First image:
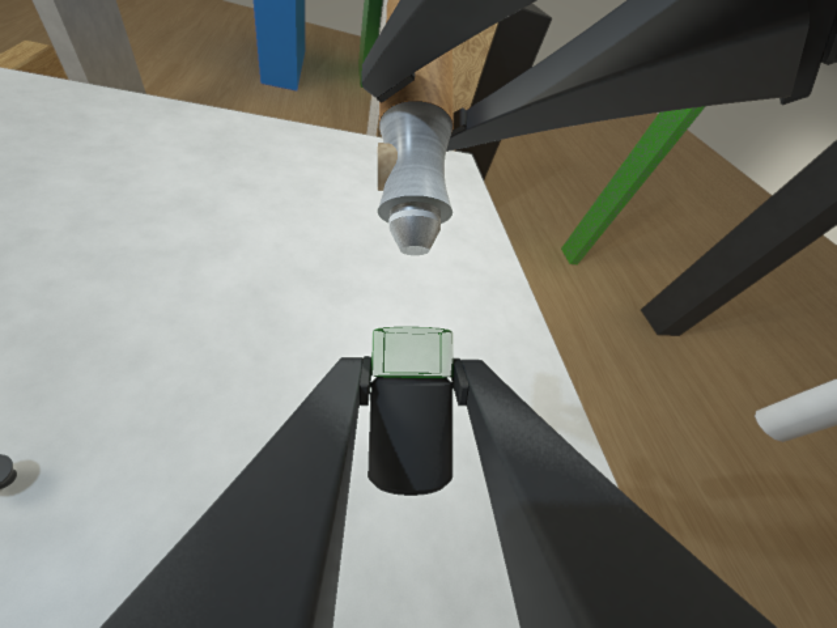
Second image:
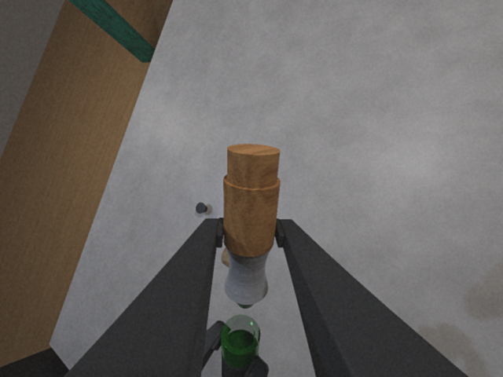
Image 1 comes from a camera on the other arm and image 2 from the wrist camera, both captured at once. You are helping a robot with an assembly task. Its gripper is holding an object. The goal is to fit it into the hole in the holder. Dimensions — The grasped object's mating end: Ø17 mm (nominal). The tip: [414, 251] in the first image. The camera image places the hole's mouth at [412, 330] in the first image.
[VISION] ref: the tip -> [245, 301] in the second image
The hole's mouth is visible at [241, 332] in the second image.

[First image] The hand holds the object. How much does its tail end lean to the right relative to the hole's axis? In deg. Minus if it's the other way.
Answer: 0

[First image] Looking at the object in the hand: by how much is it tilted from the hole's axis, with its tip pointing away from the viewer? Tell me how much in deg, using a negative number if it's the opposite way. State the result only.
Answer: 0

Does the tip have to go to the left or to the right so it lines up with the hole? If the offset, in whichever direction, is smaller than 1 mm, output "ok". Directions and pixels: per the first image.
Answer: ok

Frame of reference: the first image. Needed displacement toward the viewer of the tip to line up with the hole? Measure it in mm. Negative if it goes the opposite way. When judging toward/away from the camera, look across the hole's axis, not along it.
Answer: 2.2

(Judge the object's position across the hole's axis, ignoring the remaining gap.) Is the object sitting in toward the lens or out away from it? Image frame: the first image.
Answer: out
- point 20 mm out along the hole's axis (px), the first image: [413, 267]
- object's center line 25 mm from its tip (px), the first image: [415, 179]
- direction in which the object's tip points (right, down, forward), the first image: [-0.01, 0.99, -0.15]
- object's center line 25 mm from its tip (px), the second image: [247, 268]
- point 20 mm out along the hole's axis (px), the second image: [242, 310]
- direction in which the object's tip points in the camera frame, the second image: [-0.05, 0.92, 0.38]
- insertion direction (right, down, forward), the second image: [-0.05, 0.92, 0.39]
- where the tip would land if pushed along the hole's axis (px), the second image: [243, 330]
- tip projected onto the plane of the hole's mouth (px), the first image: [413, 331]

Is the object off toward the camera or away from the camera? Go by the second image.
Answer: away from the camera

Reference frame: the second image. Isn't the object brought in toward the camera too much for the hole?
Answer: No
